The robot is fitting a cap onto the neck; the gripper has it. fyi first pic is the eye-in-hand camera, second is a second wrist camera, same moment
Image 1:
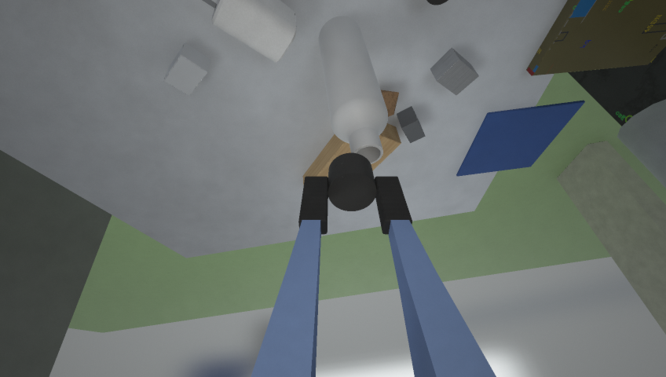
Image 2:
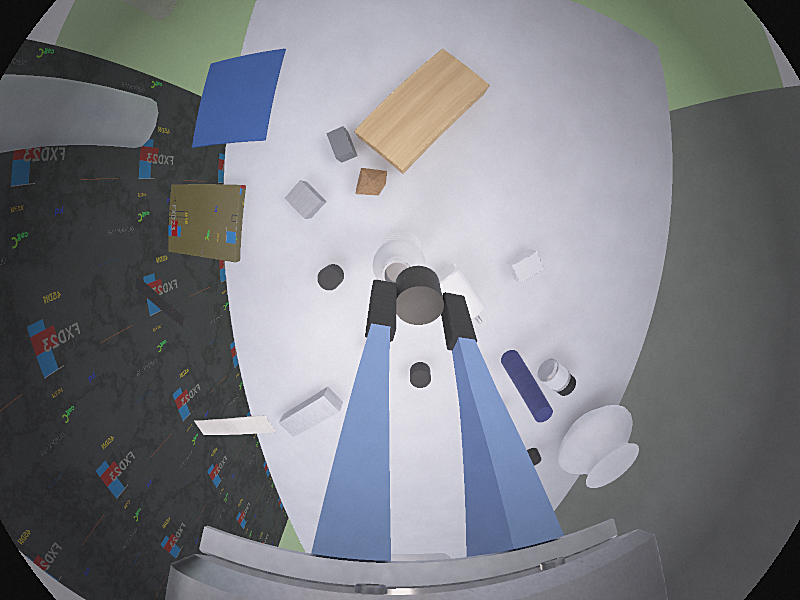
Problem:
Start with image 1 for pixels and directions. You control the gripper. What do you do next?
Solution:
Tilt the cap's back end 20° away from the camera, pivoting on its leading end. Shift the cap 10 mm right and 2 mm away from the camera. Then guide it straight on.
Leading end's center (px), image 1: (350, 171)
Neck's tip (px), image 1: (367, 155)
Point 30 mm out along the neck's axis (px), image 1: (380, 207)
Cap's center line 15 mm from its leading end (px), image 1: (352, 190)
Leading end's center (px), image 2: (417, 284)
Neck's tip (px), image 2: (397, 275)
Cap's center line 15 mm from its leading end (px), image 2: (419, 304)
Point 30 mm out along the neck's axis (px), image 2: (393, 291)
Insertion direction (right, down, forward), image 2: [0.04, -0.30, 0.95]
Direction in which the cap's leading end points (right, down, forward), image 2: [0.00, -0.60, 0.80]
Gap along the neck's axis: 9 mm
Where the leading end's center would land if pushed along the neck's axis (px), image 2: (417, 279)
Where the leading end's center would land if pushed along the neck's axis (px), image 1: (347, 156)

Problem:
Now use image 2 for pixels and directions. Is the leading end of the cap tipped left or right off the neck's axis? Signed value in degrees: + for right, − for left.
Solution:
-2

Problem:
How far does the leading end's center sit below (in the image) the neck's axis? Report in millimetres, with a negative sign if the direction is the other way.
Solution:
+2
